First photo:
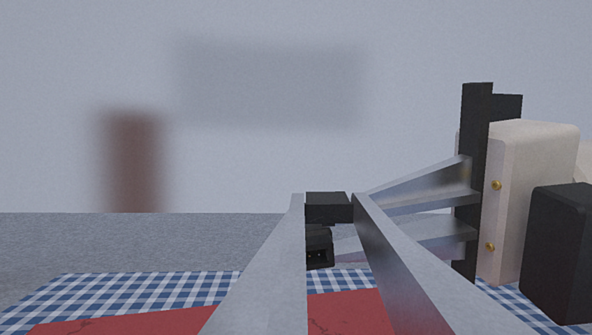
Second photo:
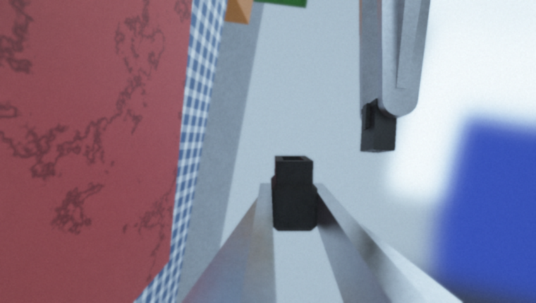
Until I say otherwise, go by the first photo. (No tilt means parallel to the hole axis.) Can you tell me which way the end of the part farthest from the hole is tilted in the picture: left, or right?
Left

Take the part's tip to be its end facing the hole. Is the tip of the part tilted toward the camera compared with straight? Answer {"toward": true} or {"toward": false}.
{"toward": false}

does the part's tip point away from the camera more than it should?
yes

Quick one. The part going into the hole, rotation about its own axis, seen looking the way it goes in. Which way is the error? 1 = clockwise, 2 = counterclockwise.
1

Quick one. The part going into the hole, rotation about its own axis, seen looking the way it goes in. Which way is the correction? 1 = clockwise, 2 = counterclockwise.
2

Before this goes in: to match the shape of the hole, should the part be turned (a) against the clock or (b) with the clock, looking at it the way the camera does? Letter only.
a

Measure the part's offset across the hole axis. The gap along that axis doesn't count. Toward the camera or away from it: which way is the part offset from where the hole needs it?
Toward

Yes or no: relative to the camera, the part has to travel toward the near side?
No

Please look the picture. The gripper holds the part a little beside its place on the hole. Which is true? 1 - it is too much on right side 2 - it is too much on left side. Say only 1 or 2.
1

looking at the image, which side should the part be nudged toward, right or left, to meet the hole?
left

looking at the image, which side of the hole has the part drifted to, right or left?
right
